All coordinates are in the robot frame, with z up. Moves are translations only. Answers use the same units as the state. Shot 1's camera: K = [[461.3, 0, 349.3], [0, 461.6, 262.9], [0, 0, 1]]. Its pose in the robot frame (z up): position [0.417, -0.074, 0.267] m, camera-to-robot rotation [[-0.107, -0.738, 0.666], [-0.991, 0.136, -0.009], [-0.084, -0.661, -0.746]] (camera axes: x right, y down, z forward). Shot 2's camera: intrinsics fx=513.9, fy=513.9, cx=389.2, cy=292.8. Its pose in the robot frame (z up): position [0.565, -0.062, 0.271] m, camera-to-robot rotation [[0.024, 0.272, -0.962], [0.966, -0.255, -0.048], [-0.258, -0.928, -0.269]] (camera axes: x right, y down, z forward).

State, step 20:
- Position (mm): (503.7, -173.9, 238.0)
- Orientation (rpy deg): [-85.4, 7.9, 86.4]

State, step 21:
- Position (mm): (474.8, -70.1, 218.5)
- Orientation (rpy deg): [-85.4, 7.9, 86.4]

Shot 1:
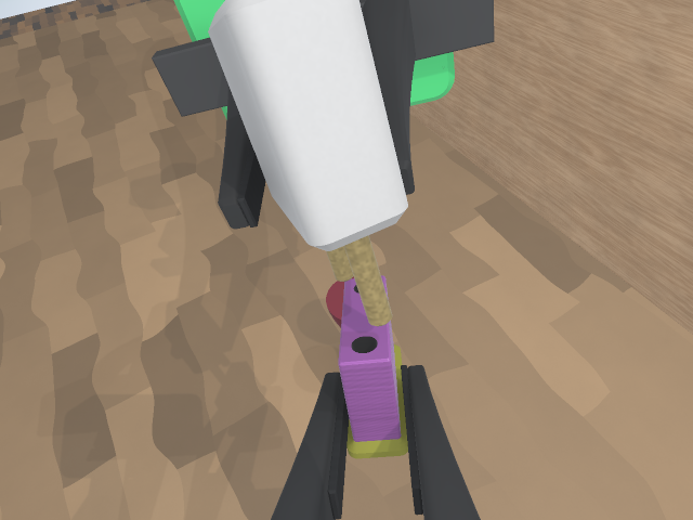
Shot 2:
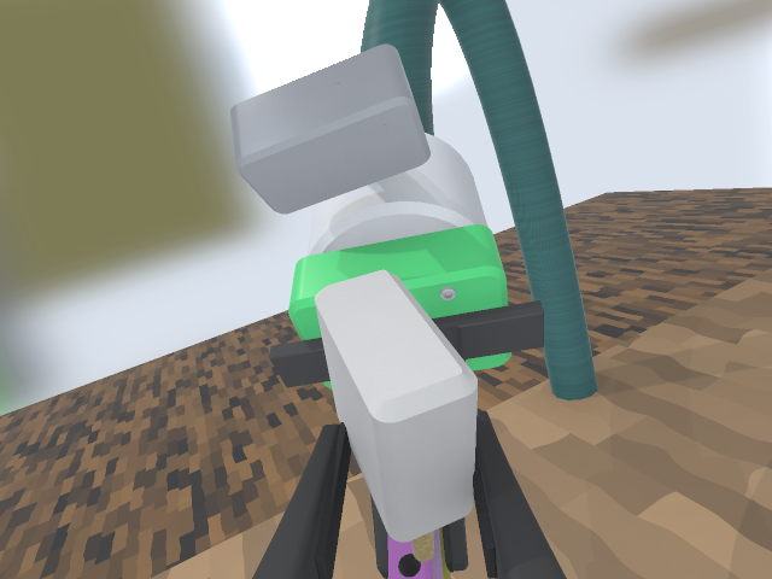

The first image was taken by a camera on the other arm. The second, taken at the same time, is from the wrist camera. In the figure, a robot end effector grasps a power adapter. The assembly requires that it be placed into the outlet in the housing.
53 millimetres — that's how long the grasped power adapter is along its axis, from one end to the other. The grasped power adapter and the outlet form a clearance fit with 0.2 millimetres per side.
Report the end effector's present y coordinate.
-70.1 mm

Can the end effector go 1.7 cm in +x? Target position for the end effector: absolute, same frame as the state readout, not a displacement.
(491.8, -70.1, 218.5)

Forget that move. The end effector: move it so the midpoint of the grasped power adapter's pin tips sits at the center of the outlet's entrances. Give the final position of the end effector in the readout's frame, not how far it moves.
(473.4, -70.2, 214.9)
